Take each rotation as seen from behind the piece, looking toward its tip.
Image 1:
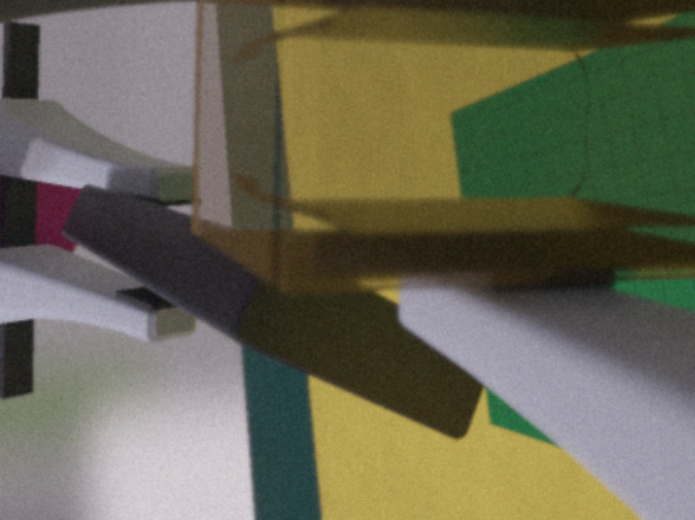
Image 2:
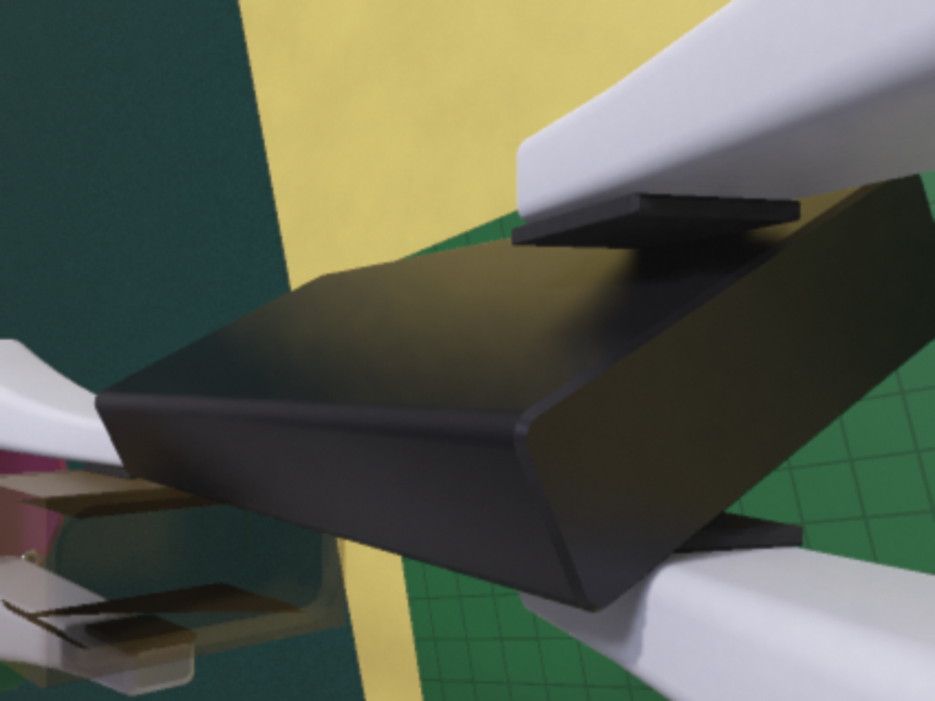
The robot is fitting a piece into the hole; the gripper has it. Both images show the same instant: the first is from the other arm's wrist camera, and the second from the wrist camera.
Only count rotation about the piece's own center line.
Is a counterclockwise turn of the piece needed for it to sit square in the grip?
No
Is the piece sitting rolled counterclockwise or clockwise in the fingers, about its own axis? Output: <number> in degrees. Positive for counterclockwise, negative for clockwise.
26
